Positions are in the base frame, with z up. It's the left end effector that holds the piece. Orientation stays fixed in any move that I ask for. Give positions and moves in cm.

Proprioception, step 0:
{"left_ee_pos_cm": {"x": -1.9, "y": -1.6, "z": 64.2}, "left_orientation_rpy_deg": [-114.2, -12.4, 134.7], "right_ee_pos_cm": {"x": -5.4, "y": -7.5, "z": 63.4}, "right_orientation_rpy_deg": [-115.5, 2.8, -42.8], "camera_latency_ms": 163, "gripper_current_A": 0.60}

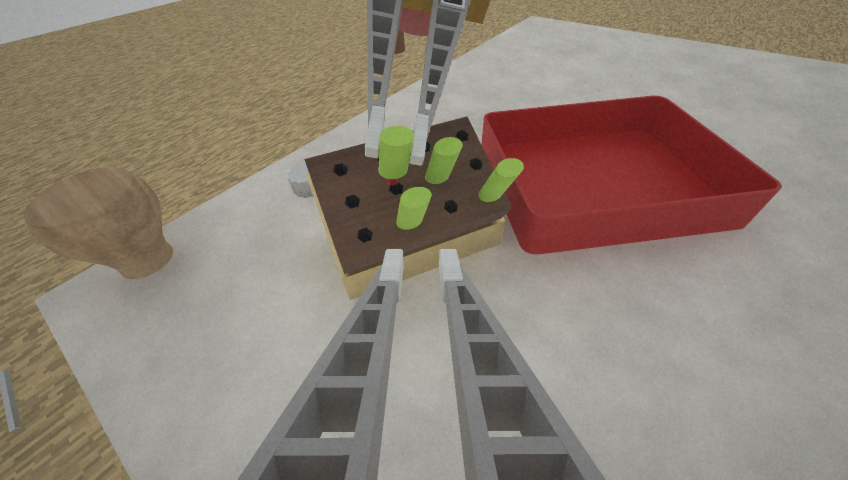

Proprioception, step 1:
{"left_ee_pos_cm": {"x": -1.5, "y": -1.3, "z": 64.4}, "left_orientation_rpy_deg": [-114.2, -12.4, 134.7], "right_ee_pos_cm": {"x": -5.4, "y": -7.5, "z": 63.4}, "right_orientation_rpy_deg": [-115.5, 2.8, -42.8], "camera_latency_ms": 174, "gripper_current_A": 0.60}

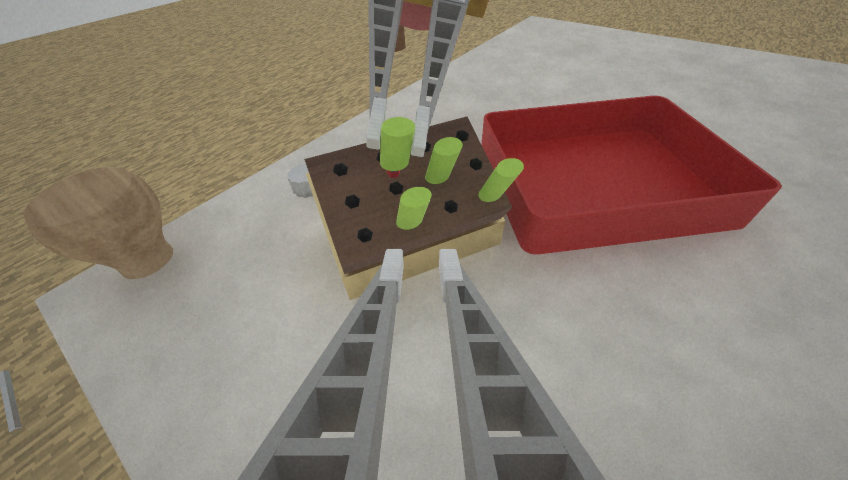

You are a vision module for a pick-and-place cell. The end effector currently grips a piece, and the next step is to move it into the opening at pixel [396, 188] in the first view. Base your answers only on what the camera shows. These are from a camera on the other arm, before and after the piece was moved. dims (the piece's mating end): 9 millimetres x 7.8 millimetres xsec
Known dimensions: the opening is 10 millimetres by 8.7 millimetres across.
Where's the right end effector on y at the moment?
-7.5 cm
